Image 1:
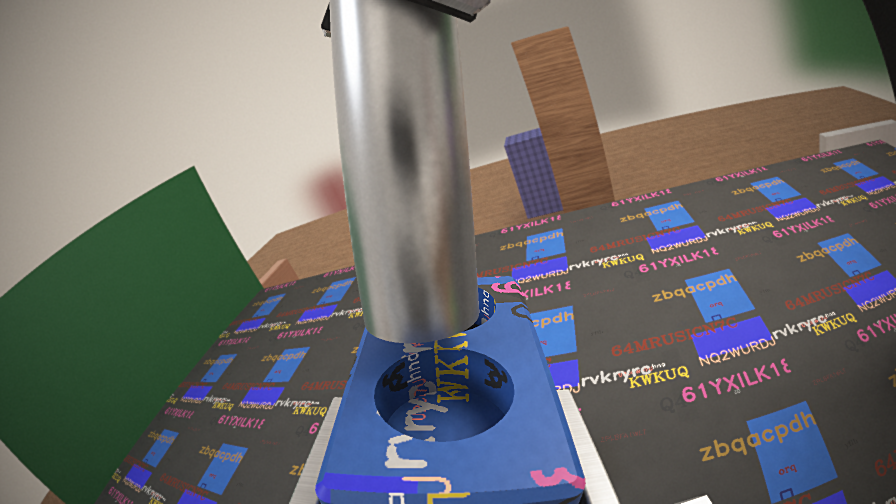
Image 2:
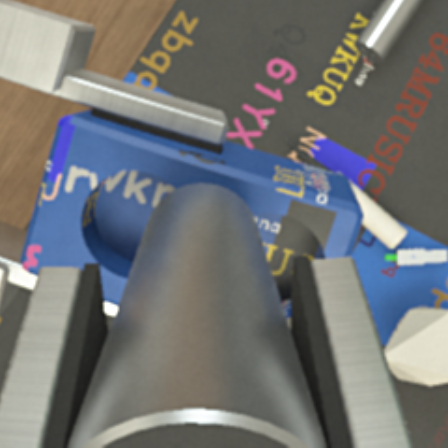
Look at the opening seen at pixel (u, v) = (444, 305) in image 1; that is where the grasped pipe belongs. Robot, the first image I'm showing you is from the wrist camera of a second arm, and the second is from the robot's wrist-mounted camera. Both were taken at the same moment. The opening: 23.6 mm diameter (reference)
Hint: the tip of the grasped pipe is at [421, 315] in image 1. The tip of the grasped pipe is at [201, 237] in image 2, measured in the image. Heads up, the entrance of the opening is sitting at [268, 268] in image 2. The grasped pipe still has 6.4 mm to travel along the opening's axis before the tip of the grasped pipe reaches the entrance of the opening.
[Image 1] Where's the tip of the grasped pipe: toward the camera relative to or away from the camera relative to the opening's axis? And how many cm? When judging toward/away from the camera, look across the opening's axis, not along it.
toward, 1.42 cm
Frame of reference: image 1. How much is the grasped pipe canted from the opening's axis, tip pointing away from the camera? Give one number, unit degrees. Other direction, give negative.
-7
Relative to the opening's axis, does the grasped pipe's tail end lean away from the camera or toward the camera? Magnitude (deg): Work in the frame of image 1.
away, 7 degrees
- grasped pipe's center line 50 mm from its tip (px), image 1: [395, 41]
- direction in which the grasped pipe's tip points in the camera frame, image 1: [0.08, 0.96, 0.27]
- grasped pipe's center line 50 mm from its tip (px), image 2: [200, 333]
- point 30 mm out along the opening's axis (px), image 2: [261, 321]
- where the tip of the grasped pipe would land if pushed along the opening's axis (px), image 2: [205, 229]
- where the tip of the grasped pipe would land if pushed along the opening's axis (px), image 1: [424, 342]
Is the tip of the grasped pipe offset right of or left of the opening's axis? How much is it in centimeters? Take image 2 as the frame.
left, 1.43 cm
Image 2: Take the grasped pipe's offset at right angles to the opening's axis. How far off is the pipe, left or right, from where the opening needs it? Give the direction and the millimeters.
14.3 mm left
